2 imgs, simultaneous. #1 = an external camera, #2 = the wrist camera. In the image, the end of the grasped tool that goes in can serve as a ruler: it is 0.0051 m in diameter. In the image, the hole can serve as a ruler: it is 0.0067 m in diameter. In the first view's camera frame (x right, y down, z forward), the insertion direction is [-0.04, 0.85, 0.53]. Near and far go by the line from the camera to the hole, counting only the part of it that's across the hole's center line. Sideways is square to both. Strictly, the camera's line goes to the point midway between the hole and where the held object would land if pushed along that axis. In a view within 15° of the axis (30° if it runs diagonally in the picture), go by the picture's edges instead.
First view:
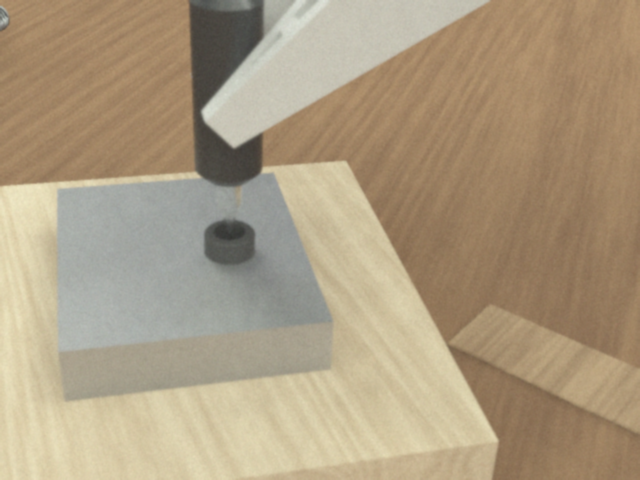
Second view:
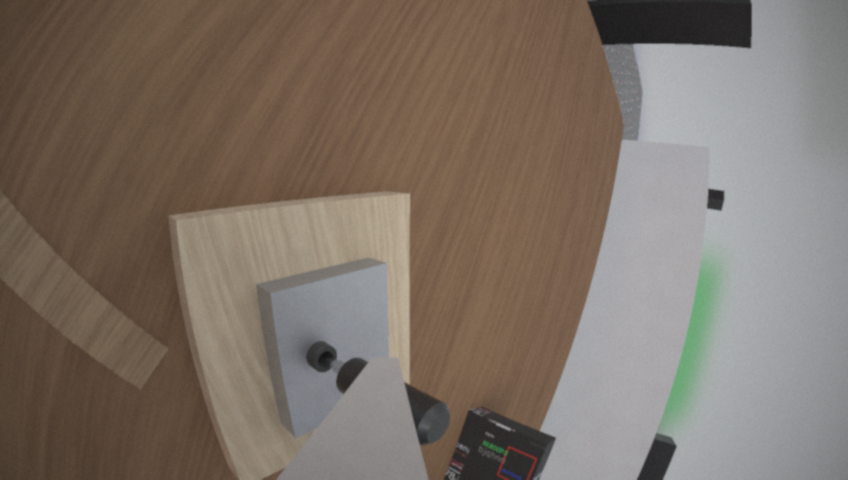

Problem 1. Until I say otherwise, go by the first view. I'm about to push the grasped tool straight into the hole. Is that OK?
Yes. It's lined up and straight, so push it straight in.
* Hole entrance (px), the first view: (229, 231)
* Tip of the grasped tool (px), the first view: (229, 232)
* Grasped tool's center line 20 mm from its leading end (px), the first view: (228, 145)
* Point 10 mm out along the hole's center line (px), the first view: (228, 189)
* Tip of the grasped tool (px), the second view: (326, 358)
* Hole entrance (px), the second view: (325, 359)
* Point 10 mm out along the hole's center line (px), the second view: (342, 370)
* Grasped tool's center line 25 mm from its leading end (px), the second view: (372, 388)
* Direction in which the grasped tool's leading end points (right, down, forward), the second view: [-0.75, -0.15, 0.64]
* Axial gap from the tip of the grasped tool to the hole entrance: 0.2 mm
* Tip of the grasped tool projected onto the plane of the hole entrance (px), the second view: (325, 358)
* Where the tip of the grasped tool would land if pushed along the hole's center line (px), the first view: (229, 232)
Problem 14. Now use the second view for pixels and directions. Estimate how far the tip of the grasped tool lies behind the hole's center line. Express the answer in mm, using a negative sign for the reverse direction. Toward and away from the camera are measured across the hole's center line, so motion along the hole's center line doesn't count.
-0.3
